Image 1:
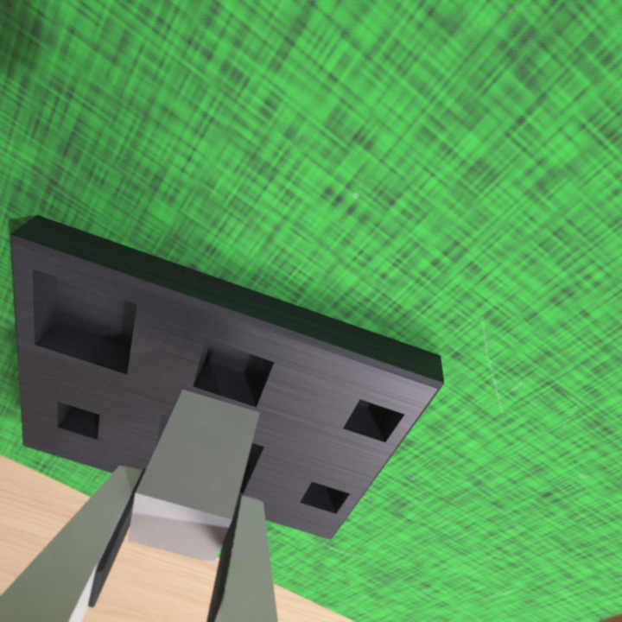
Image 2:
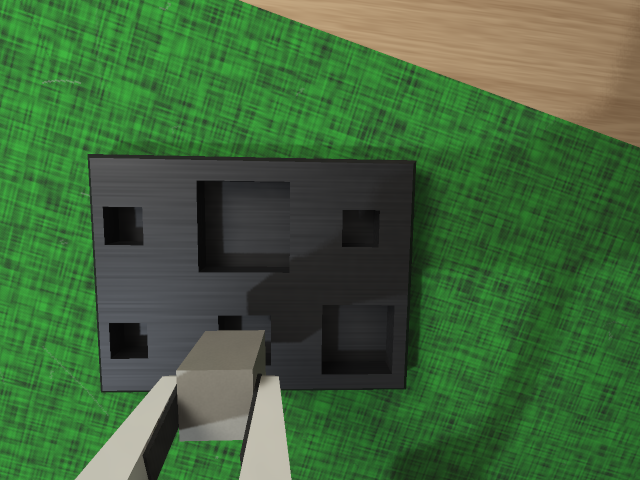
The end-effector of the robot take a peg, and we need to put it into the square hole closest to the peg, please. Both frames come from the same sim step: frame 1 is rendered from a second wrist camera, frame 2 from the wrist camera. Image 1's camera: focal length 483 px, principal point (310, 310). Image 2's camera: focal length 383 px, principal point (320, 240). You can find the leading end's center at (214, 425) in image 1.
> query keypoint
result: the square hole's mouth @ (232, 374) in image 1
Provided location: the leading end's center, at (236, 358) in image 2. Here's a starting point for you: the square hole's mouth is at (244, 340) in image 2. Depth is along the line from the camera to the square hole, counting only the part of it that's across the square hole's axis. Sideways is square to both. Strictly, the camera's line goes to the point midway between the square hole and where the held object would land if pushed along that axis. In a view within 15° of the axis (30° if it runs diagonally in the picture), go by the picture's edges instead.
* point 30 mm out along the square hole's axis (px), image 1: (206, 442)
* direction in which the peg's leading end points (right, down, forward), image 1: [0.11, -0.58, 0.81]
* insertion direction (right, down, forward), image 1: [0.13, -0.58, 0.81]
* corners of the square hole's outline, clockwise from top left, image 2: (218, 315), (271, 315), (271, 365), (218, 365)
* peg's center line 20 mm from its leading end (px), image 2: (225, 382)
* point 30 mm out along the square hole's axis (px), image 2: (233, 369)
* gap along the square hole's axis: 22.3 mm
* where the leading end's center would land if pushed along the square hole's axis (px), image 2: (244, 338)
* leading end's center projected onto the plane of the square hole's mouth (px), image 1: (232, 377)
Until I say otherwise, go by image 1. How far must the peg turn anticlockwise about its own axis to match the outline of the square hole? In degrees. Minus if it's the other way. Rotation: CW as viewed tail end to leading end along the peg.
-1
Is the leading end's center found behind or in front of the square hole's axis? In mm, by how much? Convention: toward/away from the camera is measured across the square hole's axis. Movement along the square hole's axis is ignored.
1.1 mm behind
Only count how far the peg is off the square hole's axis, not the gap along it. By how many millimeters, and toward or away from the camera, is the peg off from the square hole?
1.1 mm away from the camera.
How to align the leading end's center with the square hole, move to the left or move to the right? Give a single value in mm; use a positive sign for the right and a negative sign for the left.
-0.4
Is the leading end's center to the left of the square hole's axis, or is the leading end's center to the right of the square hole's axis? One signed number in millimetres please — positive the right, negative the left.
0.4
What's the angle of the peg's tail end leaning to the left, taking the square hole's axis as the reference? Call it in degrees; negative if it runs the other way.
-1
